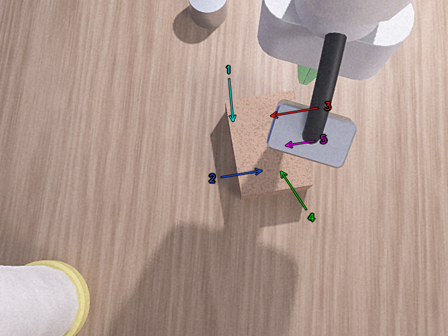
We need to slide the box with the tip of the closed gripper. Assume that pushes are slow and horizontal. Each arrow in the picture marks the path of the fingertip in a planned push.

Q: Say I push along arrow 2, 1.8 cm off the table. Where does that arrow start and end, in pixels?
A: From (221, 177) to (261, 170)

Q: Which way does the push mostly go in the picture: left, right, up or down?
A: right

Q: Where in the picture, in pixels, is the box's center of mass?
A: (266, 145)

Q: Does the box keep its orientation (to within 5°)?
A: No.
